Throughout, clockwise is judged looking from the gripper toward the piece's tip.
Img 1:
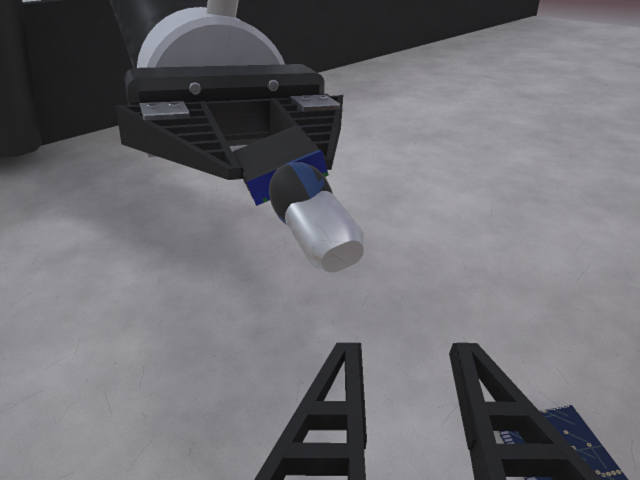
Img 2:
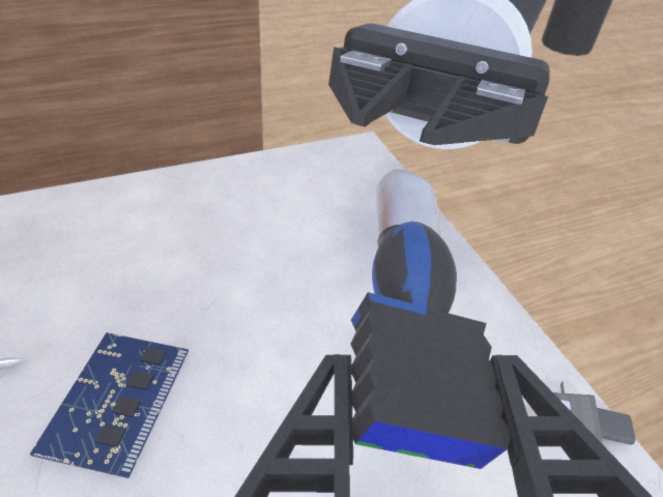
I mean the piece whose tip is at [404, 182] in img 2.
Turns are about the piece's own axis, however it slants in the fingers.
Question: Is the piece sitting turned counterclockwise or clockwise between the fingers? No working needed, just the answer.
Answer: Clockwise
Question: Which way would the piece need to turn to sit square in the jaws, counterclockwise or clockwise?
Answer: Counterclockwise
